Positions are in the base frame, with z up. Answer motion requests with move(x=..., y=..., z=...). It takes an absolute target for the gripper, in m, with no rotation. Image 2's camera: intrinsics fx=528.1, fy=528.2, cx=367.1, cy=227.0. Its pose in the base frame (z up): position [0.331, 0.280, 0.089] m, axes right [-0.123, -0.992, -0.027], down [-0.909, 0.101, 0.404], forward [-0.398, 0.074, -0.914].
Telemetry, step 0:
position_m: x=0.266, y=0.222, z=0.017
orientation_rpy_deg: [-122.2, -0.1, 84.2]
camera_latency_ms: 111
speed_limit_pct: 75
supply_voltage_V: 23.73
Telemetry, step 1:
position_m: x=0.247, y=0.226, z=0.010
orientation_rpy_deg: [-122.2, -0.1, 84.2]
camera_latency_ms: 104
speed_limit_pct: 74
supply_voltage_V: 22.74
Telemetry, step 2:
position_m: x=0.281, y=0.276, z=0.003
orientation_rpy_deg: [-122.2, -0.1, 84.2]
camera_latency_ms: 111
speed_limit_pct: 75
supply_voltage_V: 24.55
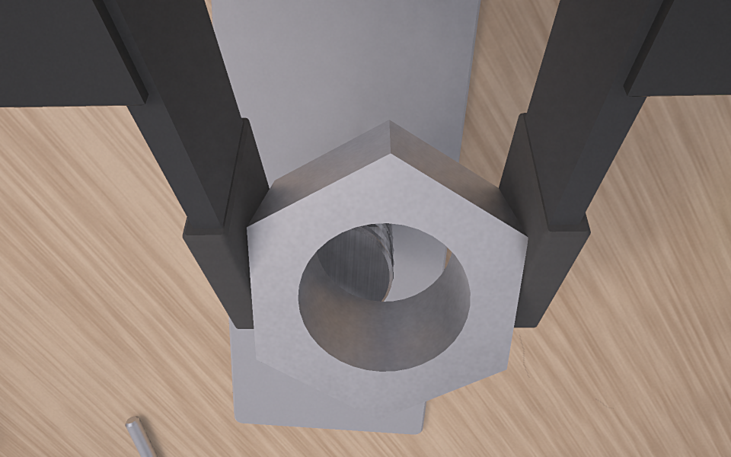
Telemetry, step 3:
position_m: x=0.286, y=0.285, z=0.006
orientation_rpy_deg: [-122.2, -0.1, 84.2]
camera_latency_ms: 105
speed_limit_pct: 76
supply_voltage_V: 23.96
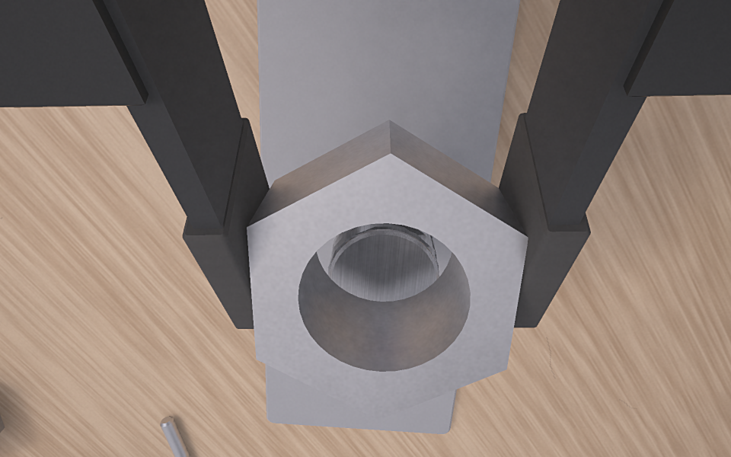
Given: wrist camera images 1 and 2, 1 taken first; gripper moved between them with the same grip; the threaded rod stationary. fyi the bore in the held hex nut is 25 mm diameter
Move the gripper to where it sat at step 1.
move(x=0.247, y=0.226, z=0.010)
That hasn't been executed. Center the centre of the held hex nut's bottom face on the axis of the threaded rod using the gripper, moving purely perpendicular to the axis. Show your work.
Now at x=0.286, y=0.285, z=0.006
Move by x=-0.014, y=0.002, z=0.000
x: 0.286 - 0.014 = 0.272
y: 0.285 + 0.002 = 0.287
z: 0.006 + 0.000 = 0.006
Answer: move(x=0.272, y=0.287, z=0.006)
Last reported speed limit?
76%
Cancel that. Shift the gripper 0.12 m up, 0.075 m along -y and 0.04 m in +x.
move(x=0.326, y=0.210, z=0.126)
